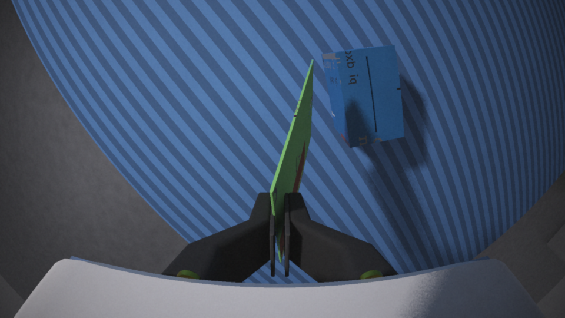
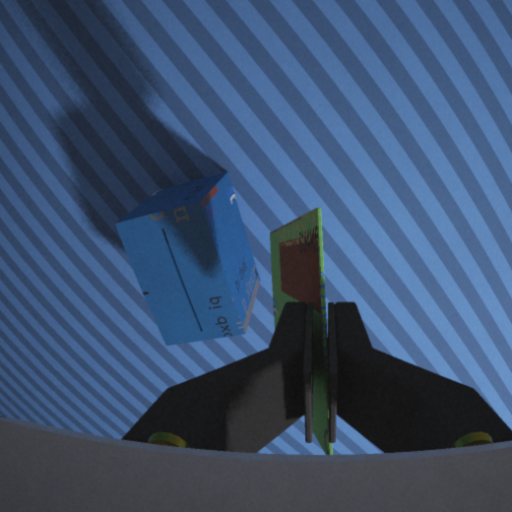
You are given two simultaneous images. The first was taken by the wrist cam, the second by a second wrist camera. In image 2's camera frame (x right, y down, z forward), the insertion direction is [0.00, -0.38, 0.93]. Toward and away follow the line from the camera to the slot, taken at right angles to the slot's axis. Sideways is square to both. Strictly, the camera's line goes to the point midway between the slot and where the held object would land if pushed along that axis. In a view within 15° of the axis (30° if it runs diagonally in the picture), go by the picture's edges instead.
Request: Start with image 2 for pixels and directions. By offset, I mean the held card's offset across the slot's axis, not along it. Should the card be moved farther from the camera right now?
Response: Yes
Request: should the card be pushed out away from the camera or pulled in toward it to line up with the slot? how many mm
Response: pushed out away from the camera, 22 mm
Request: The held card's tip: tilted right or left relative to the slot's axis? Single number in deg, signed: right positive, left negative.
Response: -2
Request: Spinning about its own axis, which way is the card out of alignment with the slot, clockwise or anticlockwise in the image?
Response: It's out clockwise.
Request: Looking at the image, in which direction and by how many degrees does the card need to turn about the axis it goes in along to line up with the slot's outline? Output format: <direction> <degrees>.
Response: counterclockwise 13
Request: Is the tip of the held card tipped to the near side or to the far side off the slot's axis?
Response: Far side
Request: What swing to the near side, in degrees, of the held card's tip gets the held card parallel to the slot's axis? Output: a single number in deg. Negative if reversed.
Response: +27
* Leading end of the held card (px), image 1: (311, 101)
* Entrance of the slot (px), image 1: (372, 95)
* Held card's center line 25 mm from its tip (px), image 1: (305, 127)
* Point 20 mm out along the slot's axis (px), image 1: (383, 100)
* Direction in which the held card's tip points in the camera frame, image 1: [0.23, -0.70, 0.67]
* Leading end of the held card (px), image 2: (274, 300)
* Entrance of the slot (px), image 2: (182, 282)
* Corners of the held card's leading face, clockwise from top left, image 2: (269, 236), (272, 236), (278, 362), (276, 362)
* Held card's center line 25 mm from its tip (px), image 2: (282, 307)
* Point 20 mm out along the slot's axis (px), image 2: (168, 304)
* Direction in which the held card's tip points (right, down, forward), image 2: [-0.23, 0.04, 0.97]
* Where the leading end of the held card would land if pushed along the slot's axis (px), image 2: (278, 278)
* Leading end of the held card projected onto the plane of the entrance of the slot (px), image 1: (308, 96)
